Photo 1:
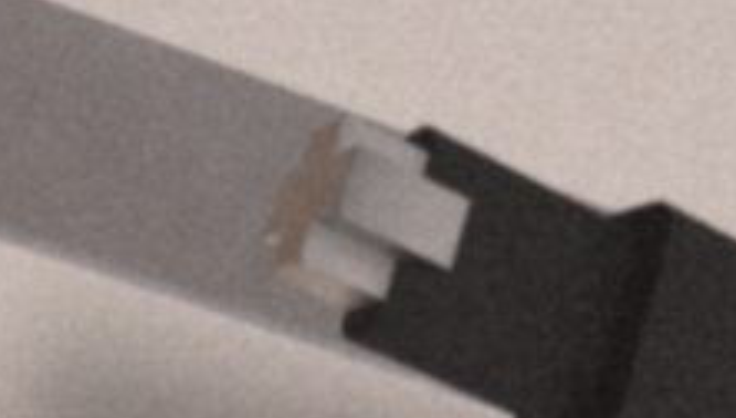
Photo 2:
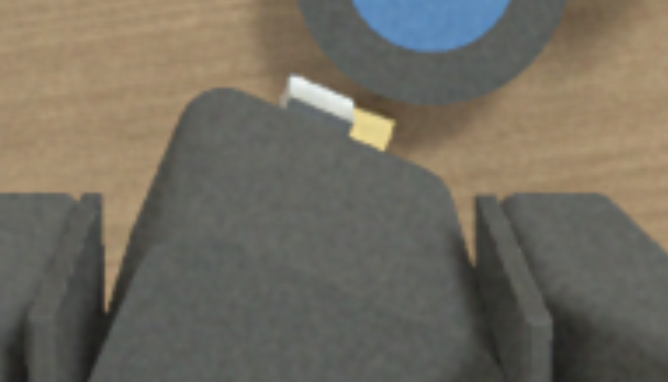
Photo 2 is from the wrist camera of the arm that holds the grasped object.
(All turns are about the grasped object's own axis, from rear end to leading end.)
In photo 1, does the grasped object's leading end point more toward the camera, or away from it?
Toward

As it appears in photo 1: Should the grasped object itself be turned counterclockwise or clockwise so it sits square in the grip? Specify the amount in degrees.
Clockwise, 23 degrees

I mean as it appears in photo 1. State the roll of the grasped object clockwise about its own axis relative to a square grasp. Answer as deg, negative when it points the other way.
-23

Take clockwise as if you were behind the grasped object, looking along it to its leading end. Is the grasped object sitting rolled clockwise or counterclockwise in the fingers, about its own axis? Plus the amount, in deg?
Clockwise, 23 degrees

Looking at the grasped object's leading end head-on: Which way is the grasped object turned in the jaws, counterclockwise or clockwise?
Counterclockwise

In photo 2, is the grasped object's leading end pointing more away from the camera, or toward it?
Away
